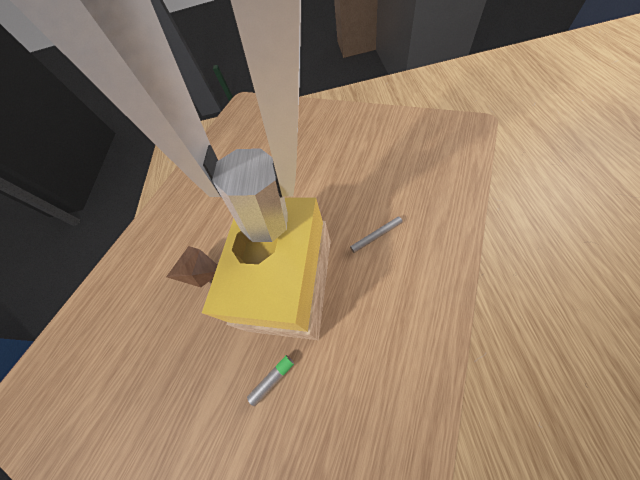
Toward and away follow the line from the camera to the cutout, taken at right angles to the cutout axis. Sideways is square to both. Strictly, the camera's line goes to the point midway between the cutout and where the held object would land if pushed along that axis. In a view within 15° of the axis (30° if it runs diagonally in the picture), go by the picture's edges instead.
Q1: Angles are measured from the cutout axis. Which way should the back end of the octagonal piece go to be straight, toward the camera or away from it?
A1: Away from the camera, by 6°.
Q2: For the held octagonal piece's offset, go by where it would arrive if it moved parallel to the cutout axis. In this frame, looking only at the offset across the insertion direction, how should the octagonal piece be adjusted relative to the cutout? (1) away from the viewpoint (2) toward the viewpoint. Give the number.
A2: 2
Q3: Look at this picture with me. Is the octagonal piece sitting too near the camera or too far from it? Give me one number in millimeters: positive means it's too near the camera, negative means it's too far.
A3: -5 mm
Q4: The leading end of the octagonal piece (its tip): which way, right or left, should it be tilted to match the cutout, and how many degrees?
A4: Right, 7°
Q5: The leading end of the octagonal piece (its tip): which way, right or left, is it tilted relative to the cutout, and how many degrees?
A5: Left, 7°
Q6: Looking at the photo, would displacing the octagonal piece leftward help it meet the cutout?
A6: Yes
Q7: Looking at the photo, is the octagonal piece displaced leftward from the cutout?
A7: No
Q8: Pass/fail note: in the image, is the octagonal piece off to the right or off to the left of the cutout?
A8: Off to the right
